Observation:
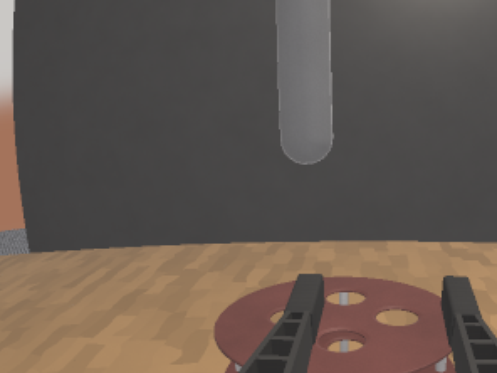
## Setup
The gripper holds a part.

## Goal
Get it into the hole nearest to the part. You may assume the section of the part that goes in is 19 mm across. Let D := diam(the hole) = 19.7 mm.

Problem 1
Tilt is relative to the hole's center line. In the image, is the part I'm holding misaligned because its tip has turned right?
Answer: Yes
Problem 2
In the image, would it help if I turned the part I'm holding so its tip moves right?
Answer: No
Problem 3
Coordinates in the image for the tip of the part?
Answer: (307, 163)
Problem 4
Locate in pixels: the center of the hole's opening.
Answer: (341, 338)
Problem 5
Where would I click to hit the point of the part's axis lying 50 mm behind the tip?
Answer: (303, 29)
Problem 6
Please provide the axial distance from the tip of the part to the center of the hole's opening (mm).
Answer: 70 mm
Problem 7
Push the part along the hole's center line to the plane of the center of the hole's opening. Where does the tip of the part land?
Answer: (313, 337)
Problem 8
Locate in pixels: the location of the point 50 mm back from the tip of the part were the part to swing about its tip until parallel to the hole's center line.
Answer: (307, 29)
